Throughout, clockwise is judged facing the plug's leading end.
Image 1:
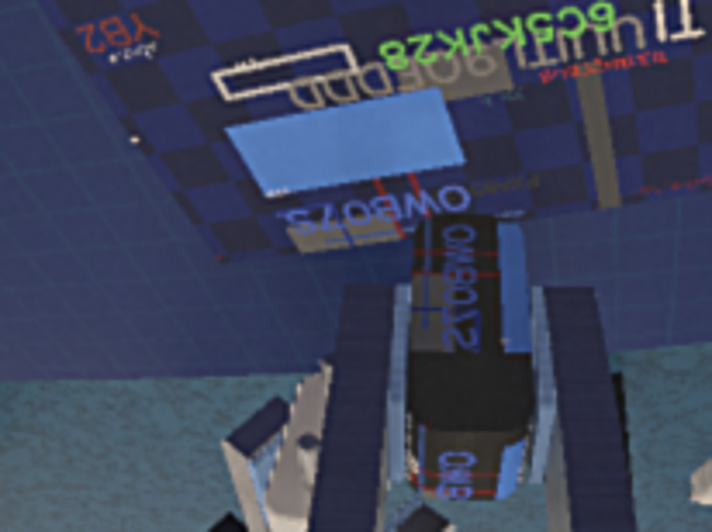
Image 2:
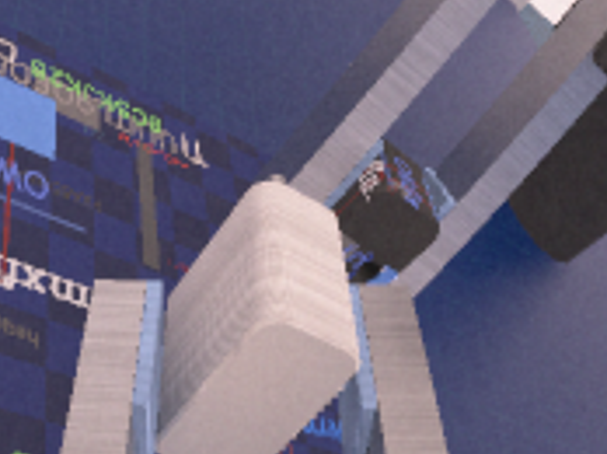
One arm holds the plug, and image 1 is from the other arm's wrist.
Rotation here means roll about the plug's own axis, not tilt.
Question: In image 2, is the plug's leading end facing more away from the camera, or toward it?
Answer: away

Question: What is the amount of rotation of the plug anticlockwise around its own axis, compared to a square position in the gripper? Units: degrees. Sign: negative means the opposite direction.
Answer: 30
